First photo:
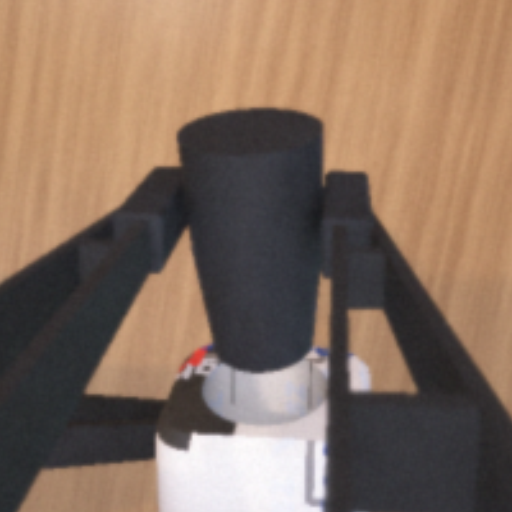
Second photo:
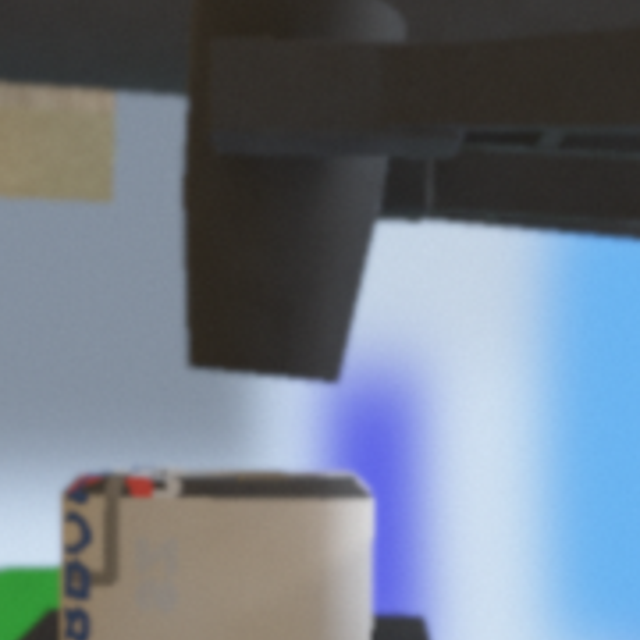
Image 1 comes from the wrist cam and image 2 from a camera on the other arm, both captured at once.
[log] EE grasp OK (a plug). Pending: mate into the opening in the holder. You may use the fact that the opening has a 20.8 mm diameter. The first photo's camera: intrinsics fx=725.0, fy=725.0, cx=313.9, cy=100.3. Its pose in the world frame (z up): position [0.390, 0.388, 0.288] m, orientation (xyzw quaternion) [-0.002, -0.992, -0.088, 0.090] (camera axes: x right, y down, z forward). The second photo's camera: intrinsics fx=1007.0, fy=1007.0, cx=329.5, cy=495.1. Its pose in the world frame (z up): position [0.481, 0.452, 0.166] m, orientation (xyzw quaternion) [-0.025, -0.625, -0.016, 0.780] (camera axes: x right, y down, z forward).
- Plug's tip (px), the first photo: (264, 341)
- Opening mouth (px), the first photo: (266, 385)
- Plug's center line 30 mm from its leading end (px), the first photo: (252, 163)
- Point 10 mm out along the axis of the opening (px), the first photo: (266, 330)
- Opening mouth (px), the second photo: (227, 473)
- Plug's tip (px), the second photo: (263, 376)
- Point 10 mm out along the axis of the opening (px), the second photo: (228, 376)
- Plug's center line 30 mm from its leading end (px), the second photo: (293, 74)
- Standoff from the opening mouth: 10.1 mm
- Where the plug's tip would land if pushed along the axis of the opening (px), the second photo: (262, 474)
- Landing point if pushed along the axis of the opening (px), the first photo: (264, 398)

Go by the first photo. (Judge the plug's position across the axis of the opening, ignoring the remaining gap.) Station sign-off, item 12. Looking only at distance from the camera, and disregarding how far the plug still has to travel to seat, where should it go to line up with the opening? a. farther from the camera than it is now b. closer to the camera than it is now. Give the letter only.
a

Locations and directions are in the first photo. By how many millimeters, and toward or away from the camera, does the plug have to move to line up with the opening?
3.6 mm away from the camera.

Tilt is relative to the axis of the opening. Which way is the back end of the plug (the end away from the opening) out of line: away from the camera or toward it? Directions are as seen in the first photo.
Toward it

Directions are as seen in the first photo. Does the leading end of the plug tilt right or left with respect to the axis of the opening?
Right

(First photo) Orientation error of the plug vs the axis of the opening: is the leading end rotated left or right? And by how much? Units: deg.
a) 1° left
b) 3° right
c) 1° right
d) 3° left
b

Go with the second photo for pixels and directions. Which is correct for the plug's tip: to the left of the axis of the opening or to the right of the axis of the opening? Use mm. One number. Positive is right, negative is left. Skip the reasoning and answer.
3.6

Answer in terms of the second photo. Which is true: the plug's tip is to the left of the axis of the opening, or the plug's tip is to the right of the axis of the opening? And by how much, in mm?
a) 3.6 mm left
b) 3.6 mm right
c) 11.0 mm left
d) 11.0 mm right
b
